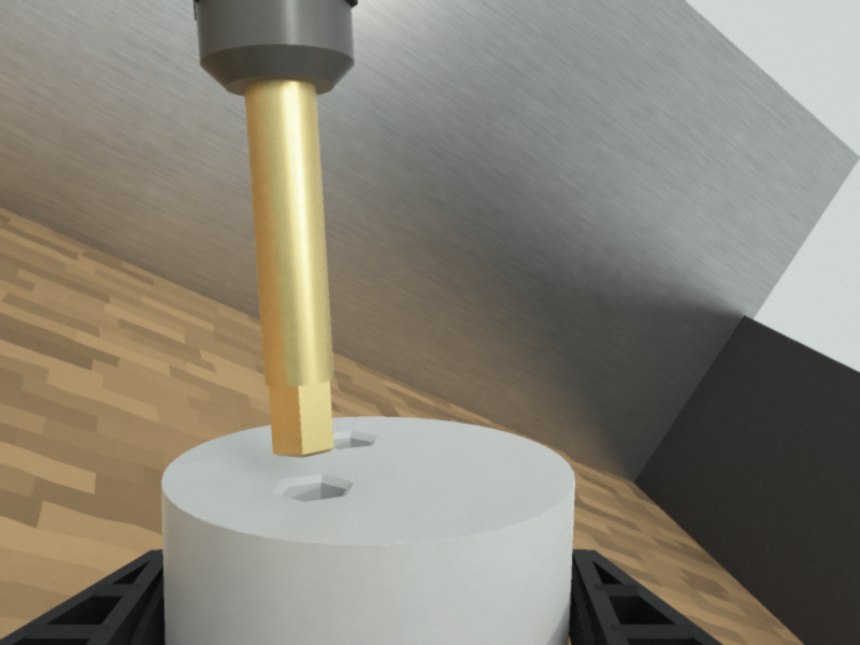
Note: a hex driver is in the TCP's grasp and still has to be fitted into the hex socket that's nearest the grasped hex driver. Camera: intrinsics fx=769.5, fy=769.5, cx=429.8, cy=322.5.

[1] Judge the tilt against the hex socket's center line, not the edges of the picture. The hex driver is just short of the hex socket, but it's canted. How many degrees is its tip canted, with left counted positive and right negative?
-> -3.6°
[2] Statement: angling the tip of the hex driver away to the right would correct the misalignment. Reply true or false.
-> false
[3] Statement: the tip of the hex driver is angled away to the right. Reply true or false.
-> true
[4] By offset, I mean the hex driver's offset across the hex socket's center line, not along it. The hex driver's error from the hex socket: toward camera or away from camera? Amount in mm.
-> Toward camera, 1.4 mm.
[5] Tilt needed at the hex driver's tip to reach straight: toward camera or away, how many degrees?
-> Away, 2.3°
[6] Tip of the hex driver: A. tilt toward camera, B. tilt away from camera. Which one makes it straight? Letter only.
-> B
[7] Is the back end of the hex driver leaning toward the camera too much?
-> No
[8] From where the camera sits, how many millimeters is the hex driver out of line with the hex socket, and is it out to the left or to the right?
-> 1.4 mm, to the left
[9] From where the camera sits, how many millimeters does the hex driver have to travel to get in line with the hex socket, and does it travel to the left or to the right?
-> 1.4 mm, to the right
